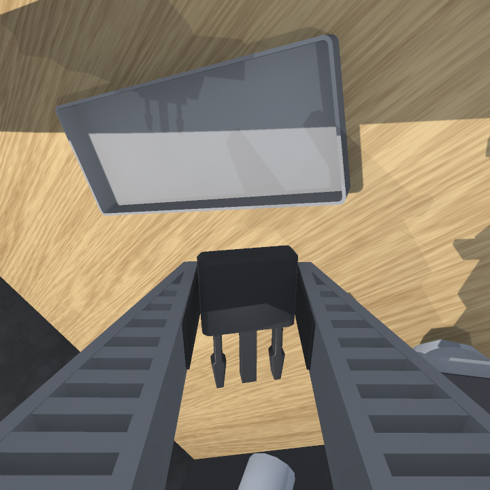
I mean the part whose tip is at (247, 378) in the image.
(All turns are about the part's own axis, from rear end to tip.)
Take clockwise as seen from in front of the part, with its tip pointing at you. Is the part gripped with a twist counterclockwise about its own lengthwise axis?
No
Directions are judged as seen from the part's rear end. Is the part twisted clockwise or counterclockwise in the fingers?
Counterclockwise
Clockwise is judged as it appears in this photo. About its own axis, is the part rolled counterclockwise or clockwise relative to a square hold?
Counterclockwise
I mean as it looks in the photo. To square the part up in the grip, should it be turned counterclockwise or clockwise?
Clockwise
